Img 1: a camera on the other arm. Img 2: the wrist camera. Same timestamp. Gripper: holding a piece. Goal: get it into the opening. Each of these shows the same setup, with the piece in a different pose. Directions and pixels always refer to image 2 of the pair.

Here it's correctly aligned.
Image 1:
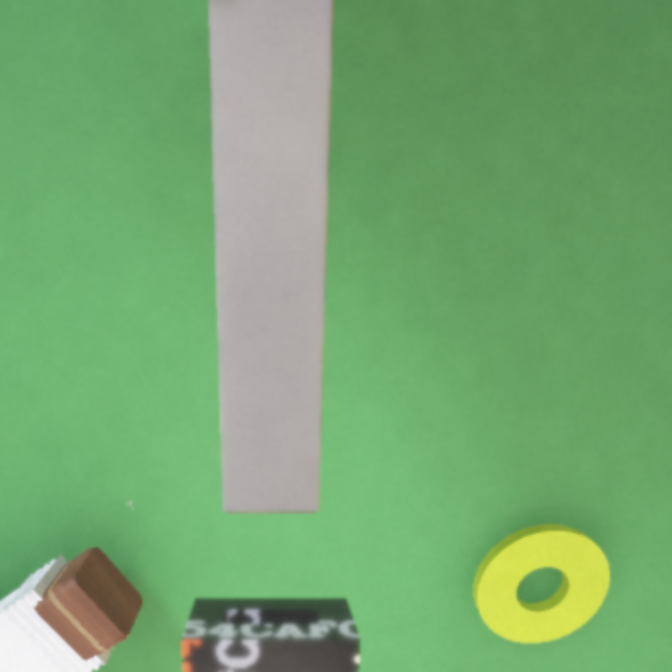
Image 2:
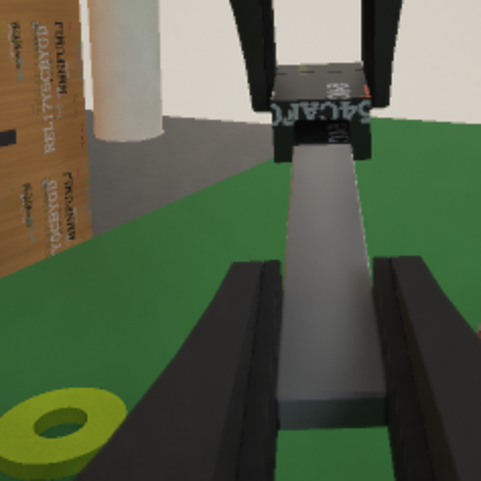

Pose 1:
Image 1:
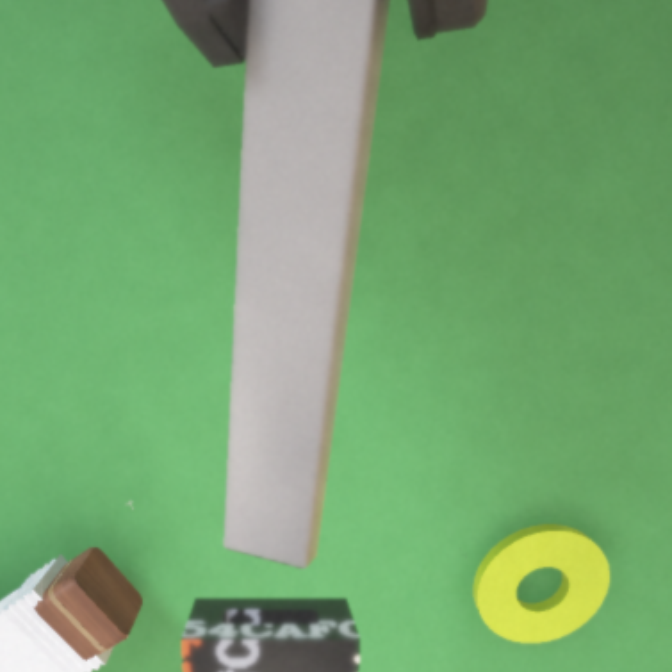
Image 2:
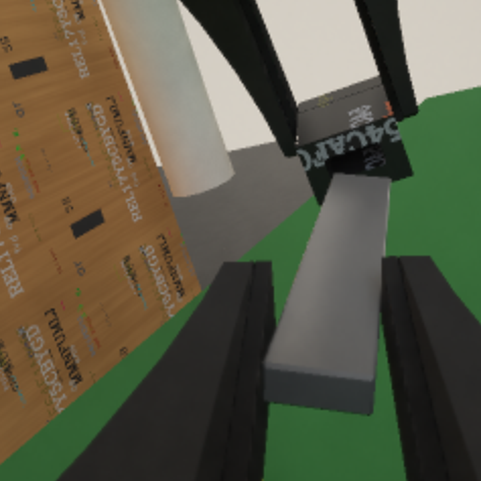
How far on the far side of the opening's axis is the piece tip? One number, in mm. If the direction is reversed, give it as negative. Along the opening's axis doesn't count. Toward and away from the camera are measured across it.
+1.6
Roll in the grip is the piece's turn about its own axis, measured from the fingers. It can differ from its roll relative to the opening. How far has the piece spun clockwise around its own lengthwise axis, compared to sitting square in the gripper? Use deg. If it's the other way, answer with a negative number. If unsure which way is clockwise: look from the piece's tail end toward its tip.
+5.3
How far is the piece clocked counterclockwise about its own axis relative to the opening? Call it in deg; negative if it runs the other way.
-22.6

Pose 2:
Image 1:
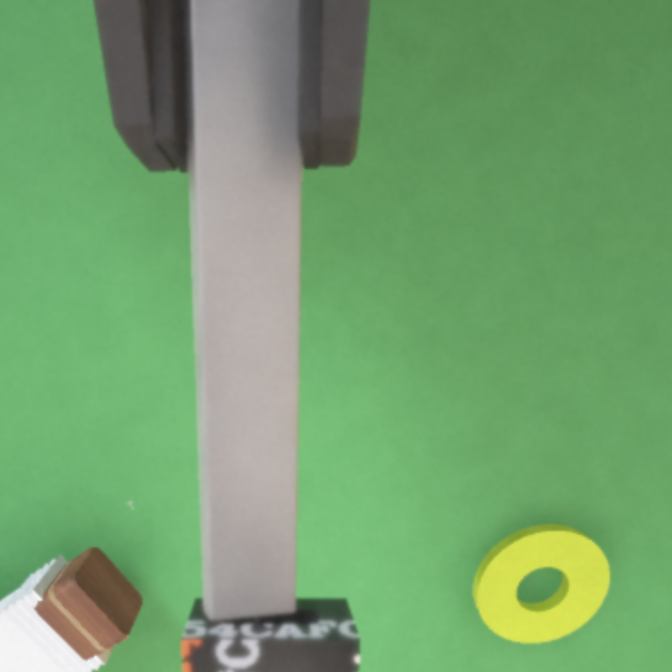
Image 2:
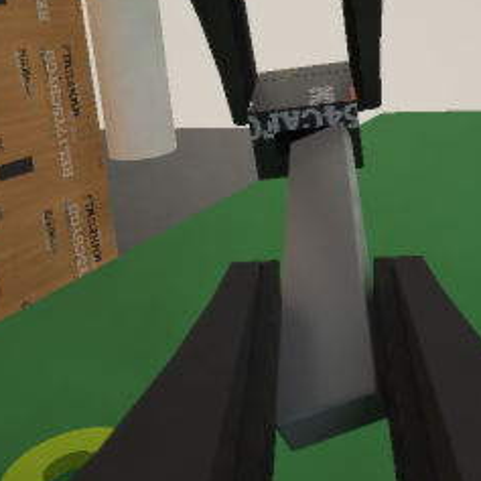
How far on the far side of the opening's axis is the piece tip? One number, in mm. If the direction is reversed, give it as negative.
0.0
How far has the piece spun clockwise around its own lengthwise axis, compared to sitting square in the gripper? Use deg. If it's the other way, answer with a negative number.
-22.9
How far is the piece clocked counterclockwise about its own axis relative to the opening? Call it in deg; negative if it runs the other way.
+17.5

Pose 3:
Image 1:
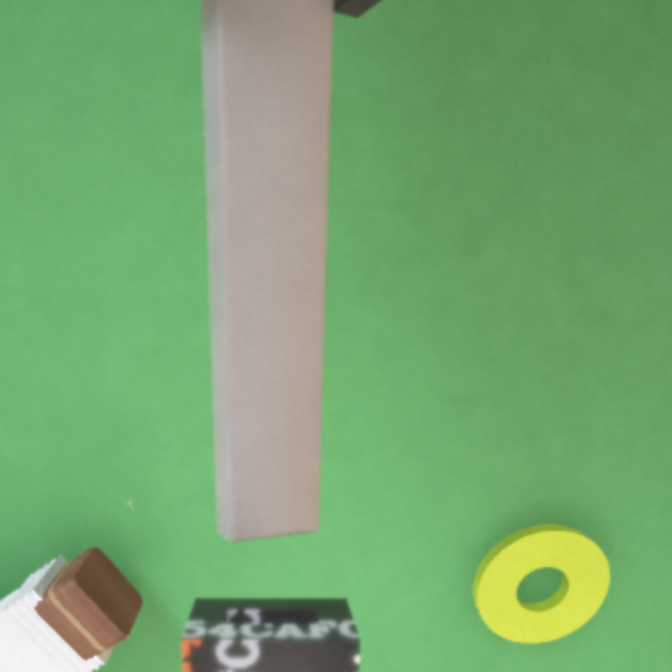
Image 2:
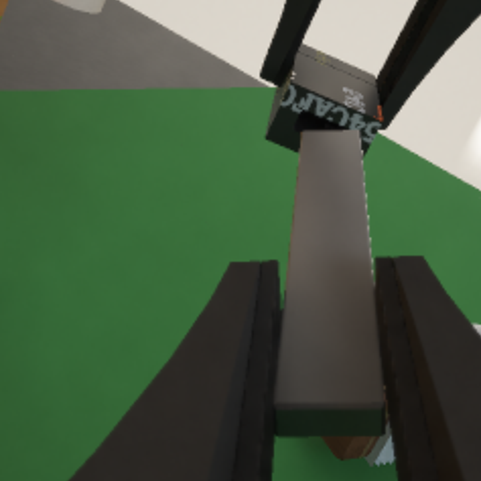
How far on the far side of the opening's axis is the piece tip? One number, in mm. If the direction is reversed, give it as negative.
-2.3
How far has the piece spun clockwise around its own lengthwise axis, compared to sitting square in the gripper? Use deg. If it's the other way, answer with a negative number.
0.0
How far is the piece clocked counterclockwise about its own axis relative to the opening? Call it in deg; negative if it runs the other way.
+26.5

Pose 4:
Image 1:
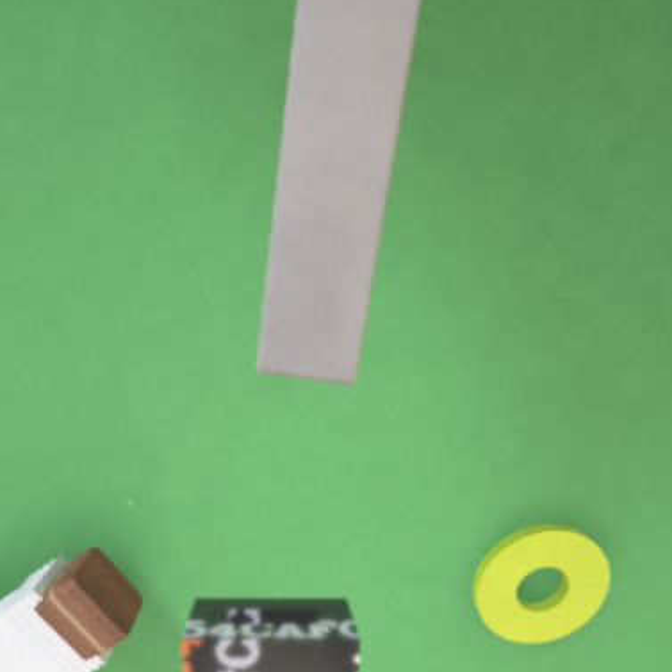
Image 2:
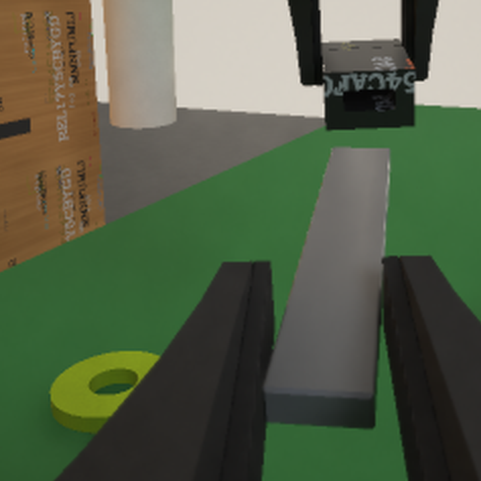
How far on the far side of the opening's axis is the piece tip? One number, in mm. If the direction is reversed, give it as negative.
+1.2
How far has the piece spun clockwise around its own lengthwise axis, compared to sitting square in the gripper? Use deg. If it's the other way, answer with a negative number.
+0.1
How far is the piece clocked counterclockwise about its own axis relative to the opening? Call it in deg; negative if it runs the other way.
-0.5
